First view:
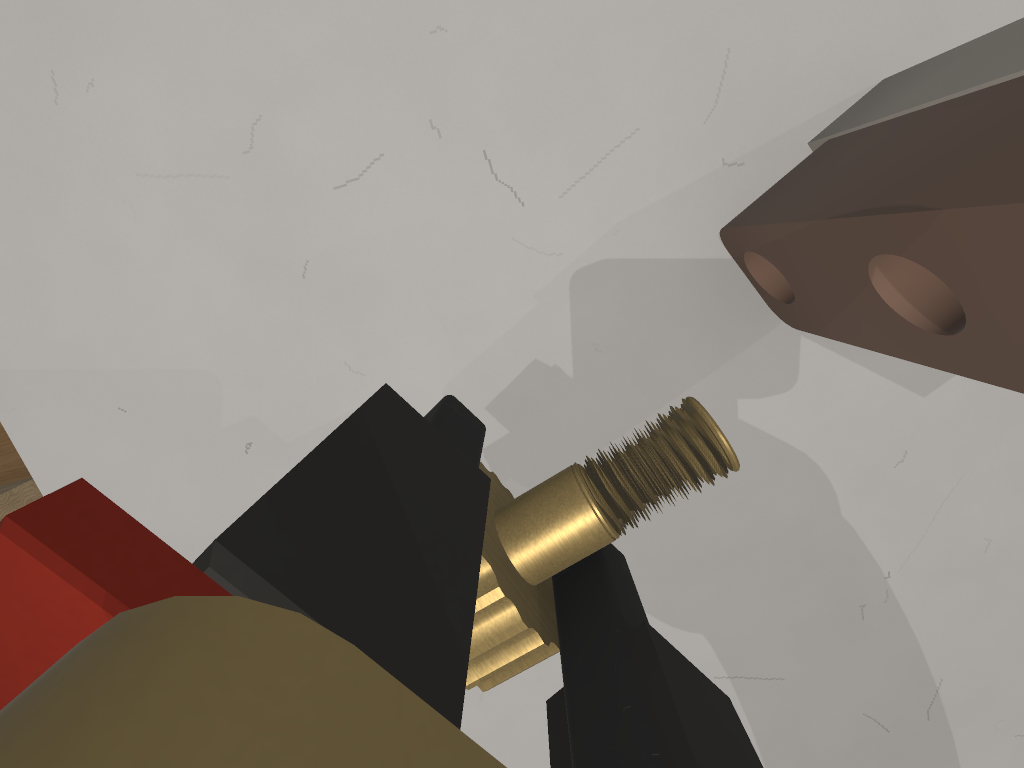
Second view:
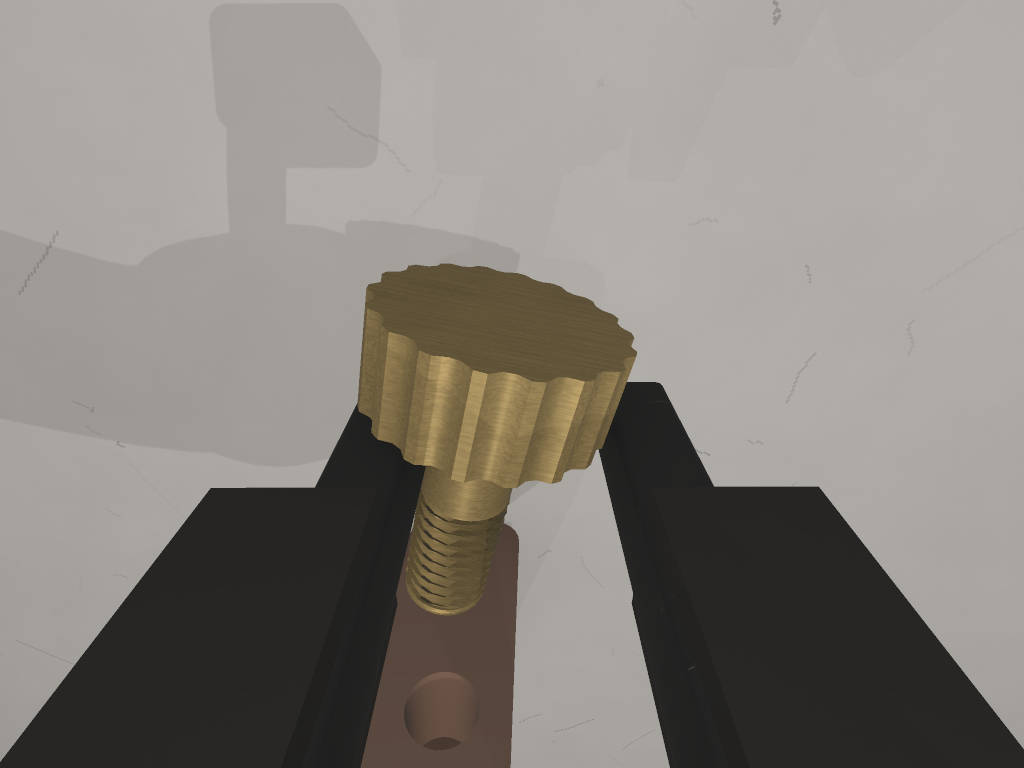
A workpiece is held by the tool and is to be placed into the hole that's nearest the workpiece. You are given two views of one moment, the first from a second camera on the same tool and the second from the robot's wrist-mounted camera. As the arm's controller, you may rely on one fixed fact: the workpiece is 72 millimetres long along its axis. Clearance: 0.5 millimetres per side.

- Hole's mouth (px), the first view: [913, 295]
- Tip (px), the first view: [714, 431]
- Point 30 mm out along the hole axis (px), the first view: [787, 391]
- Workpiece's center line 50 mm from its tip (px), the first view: [525, 540]
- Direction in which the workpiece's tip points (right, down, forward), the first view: [0.84, -0.53, -0.13]
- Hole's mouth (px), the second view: [442, 708]
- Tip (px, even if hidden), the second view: [445, 581]
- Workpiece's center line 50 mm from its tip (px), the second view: [482, 414]
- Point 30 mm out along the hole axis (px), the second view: [442, 642]
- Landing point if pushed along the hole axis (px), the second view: [444, 690]
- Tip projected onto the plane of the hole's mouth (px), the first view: [895, 293]
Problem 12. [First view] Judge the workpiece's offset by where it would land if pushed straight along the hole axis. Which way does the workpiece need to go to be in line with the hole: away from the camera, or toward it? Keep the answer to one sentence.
It needs to go toward the camera.
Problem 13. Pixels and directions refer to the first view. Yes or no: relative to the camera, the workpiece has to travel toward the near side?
Yes
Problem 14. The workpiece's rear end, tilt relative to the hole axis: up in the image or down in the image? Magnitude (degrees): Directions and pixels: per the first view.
Up, 7°
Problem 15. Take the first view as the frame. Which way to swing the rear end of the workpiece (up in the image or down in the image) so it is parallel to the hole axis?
Down
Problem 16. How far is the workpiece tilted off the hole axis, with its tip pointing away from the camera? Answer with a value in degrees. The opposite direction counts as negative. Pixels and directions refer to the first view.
+4
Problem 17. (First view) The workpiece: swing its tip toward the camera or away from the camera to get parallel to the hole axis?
Toward
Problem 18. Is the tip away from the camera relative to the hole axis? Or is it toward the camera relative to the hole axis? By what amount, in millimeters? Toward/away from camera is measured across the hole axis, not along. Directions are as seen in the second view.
Away, 5.1 mm
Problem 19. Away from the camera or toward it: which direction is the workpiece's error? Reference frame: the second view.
Away from the camera.
